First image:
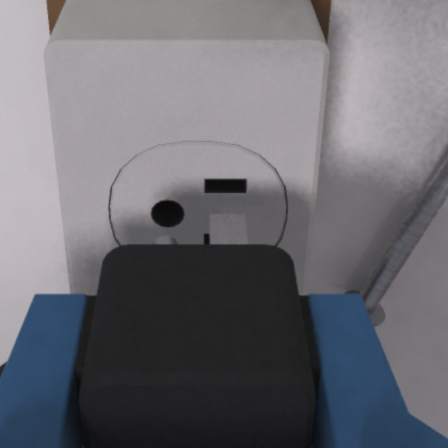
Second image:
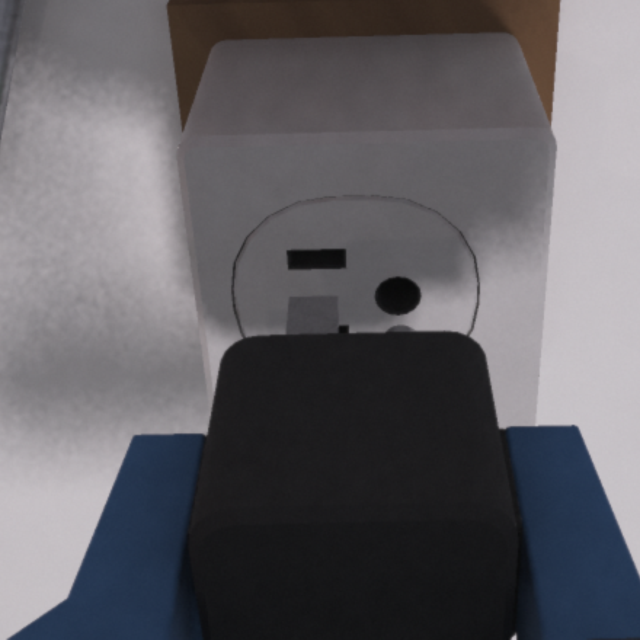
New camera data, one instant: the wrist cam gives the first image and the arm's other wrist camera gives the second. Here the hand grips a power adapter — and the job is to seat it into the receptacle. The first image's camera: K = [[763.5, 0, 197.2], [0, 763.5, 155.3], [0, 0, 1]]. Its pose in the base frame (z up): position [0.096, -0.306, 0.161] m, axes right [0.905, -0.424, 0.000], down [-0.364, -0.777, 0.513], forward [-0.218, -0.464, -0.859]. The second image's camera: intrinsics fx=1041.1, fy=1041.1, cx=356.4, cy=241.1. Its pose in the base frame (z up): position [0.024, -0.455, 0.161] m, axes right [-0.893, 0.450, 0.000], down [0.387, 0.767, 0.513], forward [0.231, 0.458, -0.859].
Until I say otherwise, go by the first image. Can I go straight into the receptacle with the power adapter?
Yes. It's lined up and straight, so guide it straight in.
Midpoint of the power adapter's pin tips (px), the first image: (198, 244)
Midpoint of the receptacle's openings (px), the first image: (198, 213)
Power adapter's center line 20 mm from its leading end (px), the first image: (197, 321)
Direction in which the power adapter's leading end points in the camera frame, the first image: [0.00, -0.51, 0.86]
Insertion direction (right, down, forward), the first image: [0.00, -0.51, 0.86]
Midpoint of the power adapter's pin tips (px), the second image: (355, 338)
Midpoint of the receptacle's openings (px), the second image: (355, 297)
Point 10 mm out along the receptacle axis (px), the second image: (355, 339)
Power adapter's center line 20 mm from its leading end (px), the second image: (356, 442)
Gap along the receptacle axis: 10 mm
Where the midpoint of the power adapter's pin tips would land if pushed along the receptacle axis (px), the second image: (355, 297)
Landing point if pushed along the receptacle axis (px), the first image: (198, 213)
